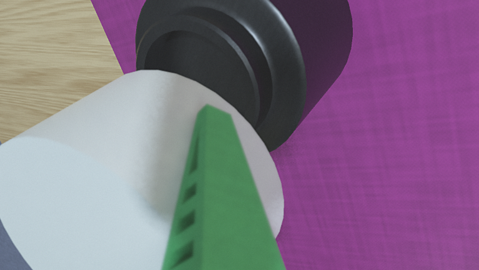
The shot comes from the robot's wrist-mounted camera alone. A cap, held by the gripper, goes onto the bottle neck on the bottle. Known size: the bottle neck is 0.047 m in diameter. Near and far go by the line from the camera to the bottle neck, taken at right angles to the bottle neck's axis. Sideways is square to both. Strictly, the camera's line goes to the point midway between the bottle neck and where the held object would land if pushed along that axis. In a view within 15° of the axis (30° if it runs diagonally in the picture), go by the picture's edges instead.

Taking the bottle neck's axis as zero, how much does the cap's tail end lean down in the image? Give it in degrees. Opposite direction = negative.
0
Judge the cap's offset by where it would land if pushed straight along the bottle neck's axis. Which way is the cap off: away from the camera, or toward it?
toward
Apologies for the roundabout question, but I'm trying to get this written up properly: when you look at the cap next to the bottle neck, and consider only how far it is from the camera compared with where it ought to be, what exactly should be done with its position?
Move it farther from the camera
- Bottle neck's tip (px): (192, 90)
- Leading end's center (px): (181, 176)
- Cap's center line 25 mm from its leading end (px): (108, 245)
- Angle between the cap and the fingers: 35 deg
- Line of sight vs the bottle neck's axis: 42 deg
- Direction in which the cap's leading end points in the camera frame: [0.47, -0.52, 0.71]
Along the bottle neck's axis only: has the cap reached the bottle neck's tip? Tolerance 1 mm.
No
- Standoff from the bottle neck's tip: 41 mm
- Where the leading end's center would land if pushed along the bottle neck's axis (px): (258, 103)
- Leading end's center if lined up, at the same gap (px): (105, 154)
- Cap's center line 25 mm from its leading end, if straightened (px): (108, 245)
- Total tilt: 0 deg
